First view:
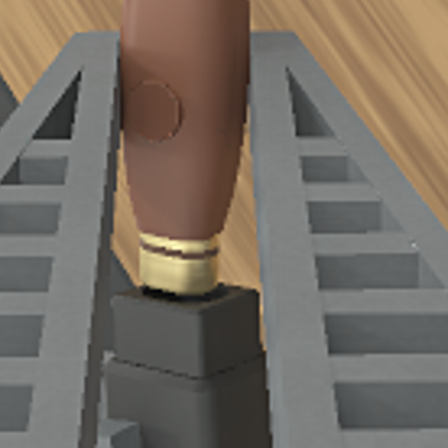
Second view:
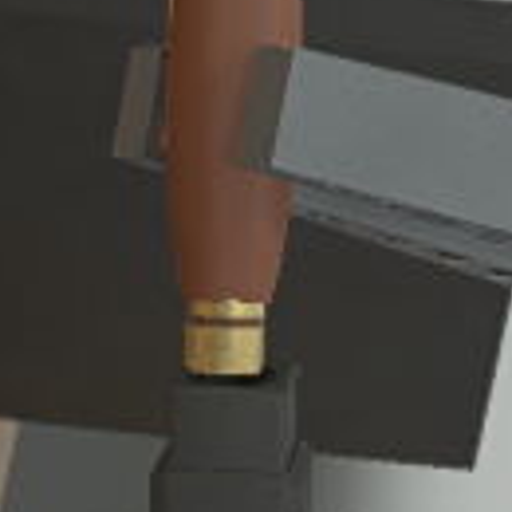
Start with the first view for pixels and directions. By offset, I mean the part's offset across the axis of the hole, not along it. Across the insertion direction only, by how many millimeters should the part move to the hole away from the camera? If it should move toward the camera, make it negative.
-1.6 mm

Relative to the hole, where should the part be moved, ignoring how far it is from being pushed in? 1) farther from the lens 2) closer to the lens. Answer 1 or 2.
2

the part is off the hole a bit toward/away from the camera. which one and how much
away, 1.6 mm

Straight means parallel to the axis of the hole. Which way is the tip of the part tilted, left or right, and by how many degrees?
Left, 5 degrees

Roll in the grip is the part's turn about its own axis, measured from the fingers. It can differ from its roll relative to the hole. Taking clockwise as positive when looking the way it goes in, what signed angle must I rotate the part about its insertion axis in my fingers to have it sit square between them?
-31°

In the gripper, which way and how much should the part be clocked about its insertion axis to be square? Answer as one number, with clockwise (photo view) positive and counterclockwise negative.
-31°

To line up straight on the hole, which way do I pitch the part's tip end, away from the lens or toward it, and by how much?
Toward the lens, 5°

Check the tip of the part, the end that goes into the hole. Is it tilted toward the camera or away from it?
Away from it

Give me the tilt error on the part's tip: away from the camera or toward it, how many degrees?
Away from the camera, 5°

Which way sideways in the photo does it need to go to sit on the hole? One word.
right

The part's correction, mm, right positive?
0.6 mm

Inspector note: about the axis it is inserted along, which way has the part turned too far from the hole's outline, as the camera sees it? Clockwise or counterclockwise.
counterclockwise
